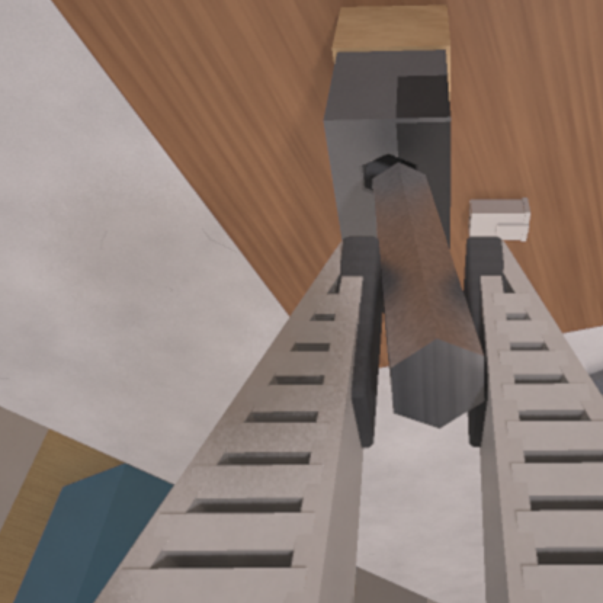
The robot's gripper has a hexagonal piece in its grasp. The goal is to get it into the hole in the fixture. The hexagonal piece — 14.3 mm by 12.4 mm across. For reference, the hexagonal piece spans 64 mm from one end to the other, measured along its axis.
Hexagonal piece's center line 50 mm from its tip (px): (425,321)
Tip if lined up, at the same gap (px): (387,213)

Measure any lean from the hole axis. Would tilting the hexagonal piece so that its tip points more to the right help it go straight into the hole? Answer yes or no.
yes

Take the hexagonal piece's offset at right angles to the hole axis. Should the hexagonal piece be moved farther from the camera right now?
Yes

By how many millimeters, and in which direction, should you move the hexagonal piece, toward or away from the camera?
7.9 mm away from the camera
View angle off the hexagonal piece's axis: 24.1 deg
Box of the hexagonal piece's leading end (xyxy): [372, 164, 426, 217]
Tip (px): (399,191)
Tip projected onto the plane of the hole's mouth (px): (400,155)

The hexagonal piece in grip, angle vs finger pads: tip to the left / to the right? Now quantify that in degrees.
Left, 7.8 deg
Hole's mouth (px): (389,177)

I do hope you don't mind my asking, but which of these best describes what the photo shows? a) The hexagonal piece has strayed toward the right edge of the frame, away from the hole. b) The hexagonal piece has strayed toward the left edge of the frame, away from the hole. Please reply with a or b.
a

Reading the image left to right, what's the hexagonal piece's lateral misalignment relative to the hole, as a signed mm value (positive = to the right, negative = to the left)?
+2.6 mm
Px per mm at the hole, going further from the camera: 2.8

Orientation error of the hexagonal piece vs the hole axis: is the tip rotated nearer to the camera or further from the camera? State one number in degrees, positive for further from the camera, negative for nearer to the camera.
21.8

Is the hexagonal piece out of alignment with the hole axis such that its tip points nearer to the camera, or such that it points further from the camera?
Further

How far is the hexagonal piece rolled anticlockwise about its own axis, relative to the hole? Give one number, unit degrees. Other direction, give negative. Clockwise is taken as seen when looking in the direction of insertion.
-0.8
